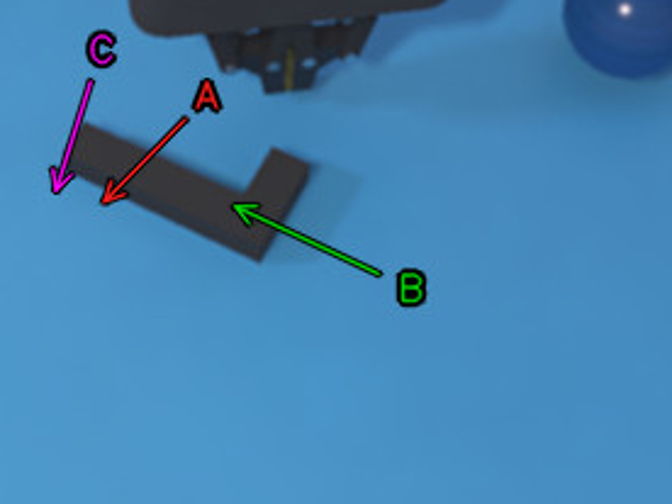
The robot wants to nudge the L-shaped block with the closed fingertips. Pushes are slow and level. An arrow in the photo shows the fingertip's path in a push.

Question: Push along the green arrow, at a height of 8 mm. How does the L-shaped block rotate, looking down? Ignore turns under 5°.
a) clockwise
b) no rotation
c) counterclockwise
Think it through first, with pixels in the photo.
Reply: The push goes from (379, 274) to (235, 206).
In the photo, it goes mostly left.
The center of mass is at (194, 190).
The push's line passes through the center of mass.
Pushing left, through the center of mass, slides it with almost no turn.
Answer: b
